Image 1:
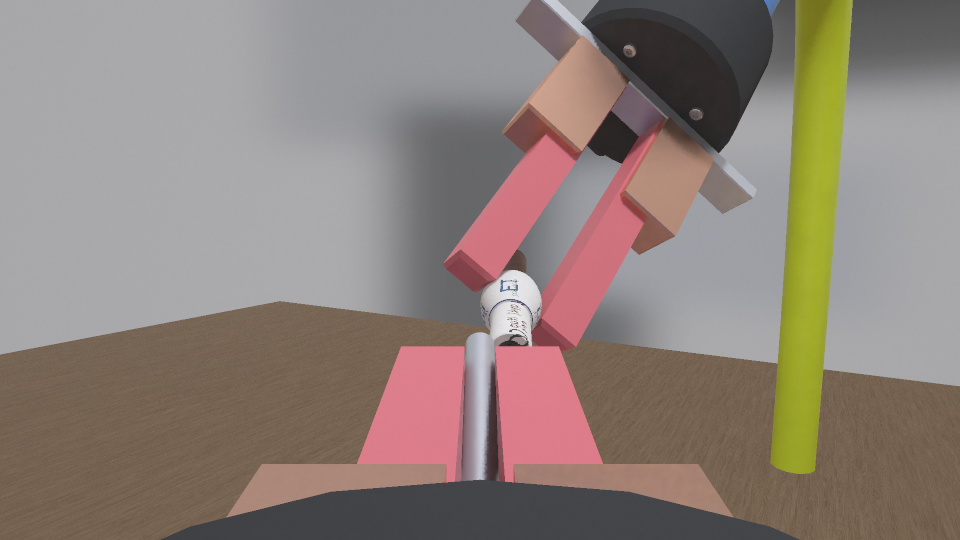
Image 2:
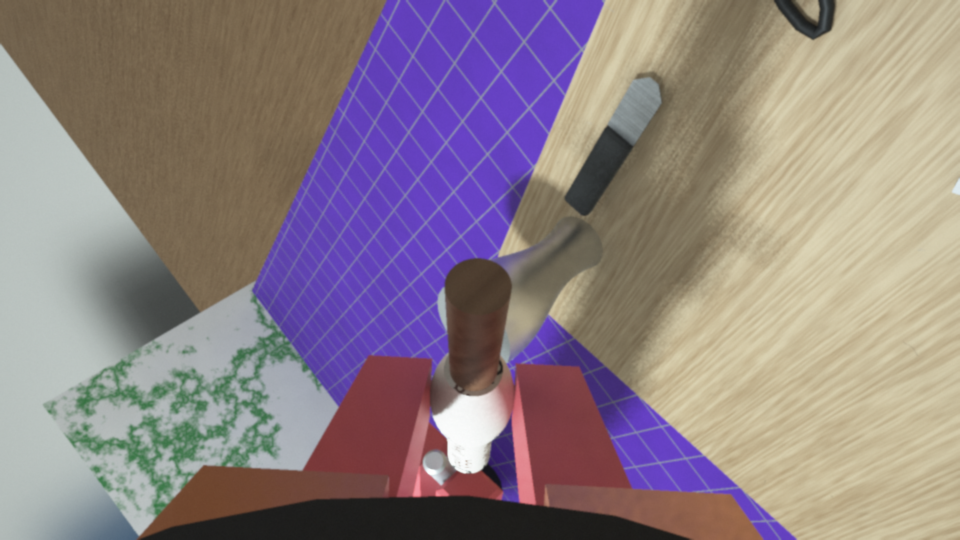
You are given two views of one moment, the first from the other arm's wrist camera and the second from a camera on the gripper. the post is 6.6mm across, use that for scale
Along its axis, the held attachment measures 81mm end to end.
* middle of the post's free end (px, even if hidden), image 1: (480, 342)
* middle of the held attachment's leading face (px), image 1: (510, 353)
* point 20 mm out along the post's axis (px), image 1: (480, 299)
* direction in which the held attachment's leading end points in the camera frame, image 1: [-0.05, 0.29, -0.96]
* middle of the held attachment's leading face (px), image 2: (468, 452)
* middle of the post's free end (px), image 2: (434, 461)
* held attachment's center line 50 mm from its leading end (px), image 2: (473, 369)
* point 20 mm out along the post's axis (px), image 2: (418, 443)
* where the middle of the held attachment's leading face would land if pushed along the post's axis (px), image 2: (472, 458)
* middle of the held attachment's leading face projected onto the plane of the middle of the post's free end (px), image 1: (511, 369)
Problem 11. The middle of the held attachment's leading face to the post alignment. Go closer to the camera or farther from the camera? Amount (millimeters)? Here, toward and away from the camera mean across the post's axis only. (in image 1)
closer, 7.9 mm
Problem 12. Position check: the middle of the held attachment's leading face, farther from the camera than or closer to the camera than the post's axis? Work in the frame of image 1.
farther
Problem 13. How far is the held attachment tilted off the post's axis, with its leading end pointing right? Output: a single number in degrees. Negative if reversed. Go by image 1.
-2
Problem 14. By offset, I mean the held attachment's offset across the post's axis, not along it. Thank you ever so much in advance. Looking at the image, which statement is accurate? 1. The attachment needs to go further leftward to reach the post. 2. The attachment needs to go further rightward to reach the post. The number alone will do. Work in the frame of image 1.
1
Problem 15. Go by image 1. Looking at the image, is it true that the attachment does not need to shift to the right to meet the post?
Yes
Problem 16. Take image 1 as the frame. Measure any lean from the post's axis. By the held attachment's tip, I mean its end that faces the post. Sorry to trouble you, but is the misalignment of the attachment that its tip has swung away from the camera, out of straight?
No
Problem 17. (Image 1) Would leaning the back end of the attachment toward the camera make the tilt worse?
No
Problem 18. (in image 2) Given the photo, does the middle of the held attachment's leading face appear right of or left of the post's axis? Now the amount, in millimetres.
right, 10.6 mm
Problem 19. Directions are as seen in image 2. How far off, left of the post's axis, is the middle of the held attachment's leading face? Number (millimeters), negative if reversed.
-10.6
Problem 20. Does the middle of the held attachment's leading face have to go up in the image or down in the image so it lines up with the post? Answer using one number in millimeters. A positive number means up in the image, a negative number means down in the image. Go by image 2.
-0.5
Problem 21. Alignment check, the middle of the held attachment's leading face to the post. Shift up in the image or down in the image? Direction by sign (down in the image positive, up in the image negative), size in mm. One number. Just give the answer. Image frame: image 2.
0.5
